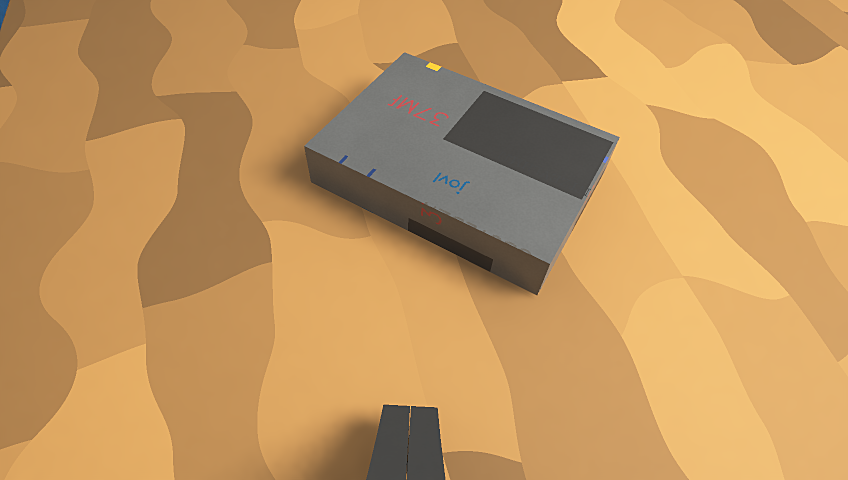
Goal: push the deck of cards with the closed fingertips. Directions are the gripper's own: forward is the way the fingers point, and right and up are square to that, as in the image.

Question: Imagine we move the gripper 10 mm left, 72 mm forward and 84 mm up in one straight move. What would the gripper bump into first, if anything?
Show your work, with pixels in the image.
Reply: Path of the gripper's tip: (409, 424) to (399, 99)
Height above the table: 5 mm to 24 mm
After 67 mm, a finger hits the deck of cards at (420, 201).
Answer: The deck of cards

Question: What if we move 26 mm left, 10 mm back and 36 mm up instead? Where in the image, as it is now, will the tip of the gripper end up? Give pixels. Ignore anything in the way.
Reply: (302, 302)

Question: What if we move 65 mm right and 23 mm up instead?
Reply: (667, 359)
